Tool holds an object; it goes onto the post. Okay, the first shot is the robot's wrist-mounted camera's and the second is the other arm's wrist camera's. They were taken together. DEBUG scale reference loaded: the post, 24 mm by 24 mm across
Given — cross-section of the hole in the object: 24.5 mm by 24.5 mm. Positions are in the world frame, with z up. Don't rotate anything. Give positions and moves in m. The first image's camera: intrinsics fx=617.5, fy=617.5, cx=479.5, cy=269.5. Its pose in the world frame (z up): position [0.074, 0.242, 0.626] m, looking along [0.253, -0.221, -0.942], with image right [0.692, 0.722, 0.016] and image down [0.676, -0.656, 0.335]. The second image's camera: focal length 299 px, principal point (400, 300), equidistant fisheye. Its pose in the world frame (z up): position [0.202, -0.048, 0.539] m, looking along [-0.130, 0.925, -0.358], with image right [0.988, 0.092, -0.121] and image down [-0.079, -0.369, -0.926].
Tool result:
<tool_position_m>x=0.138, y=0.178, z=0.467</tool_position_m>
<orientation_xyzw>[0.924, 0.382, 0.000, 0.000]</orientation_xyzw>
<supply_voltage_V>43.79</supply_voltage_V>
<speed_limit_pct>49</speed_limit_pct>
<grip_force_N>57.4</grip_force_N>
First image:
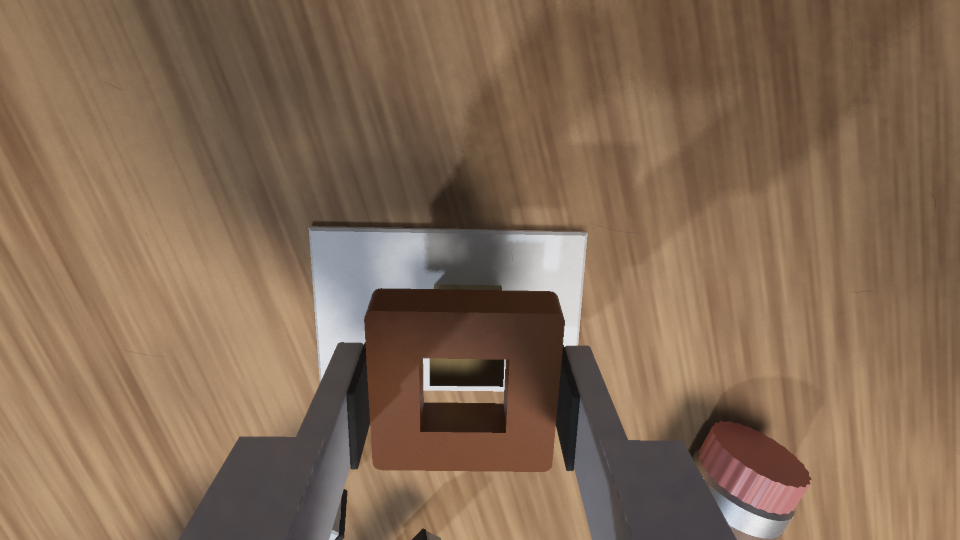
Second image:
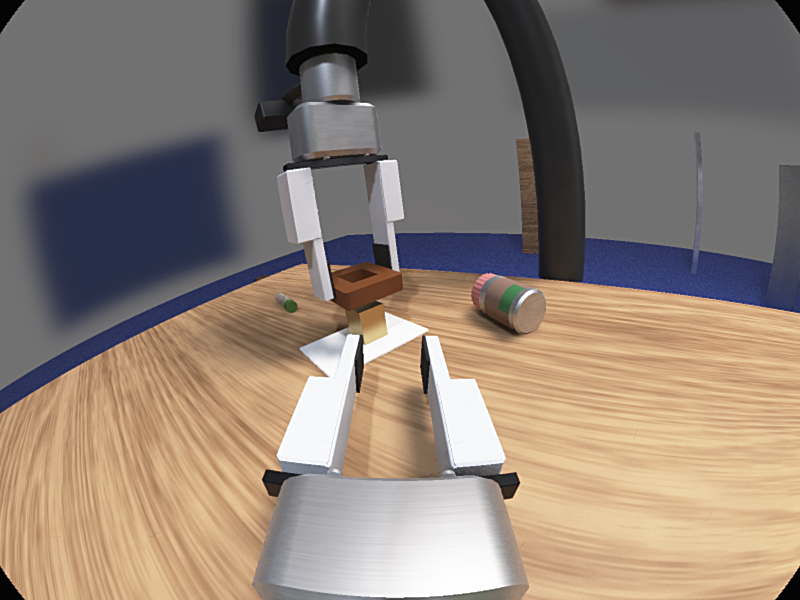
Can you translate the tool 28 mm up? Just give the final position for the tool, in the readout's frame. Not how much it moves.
x=0.138, y=0.178, z=0.495
